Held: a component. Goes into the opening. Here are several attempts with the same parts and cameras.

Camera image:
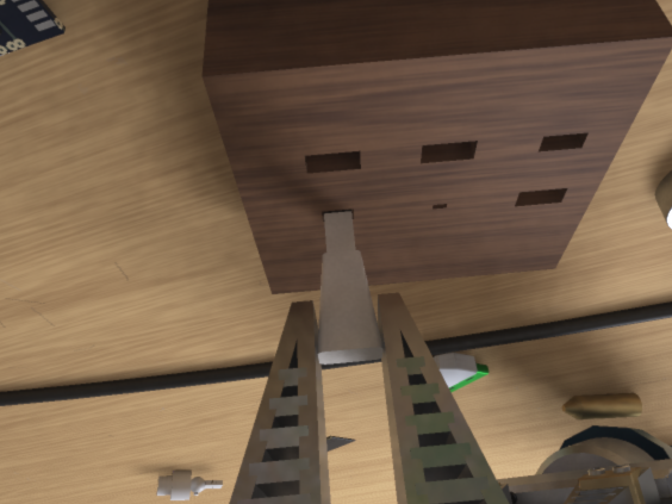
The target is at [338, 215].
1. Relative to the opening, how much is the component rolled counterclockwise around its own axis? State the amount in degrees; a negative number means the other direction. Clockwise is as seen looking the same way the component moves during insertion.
0.0

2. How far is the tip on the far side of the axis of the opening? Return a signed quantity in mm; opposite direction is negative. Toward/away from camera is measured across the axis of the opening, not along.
0

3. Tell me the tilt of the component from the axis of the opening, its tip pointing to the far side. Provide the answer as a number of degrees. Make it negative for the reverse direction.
0.0
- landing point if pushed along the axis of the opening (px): [338, 215]
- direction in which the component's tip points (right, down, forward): [-0.09, -0.85, 0.52]

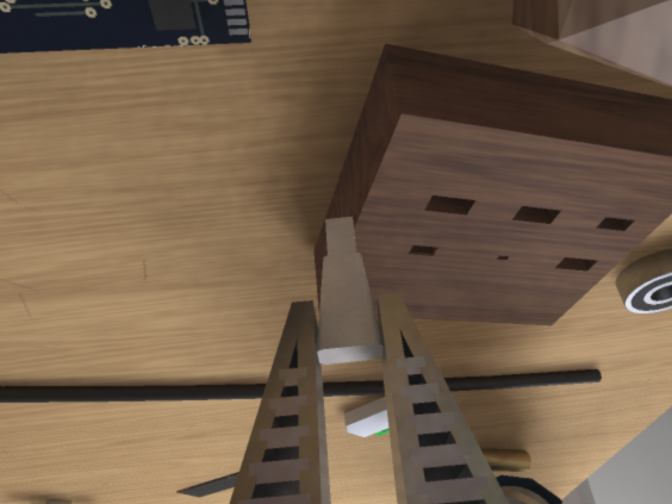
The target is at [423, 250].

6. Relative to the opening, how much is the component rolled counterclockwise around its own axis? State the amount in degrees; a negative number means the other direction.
+20.0

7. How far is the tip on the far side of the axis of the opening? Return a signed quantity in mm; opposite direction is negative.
-19

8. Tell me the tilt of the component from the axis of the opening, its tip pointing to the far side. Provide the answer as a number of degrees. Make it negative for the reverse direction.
+1.3
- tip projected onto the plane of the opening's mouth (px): [338, 216]
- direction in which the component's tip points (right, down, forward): [-0.08, -0.81, 0.59]

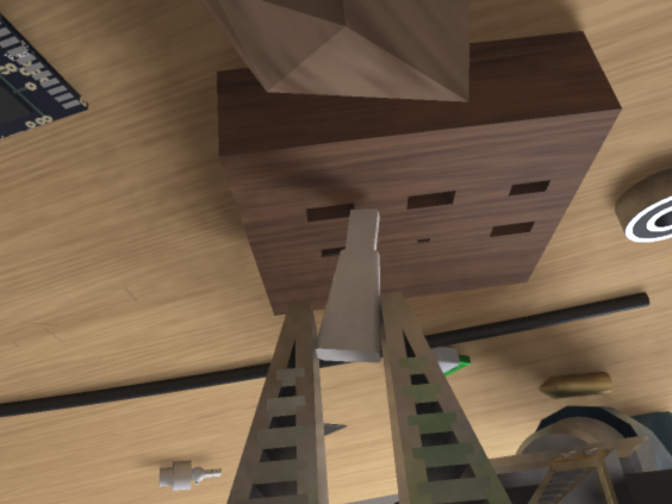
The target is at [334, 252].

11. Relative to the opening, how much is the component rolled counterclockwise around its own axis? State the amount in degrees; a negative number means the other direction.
+8.1

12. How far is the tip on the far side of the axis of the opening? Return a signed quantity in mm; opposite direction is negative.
-18

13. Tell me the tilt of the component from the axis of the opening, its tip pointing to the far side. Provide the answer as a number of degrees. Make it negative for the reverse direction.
+1.3
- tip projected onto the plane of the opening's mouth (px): [363, 205]
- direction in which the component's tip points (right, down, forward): [0.11, -0.87, 0.48]
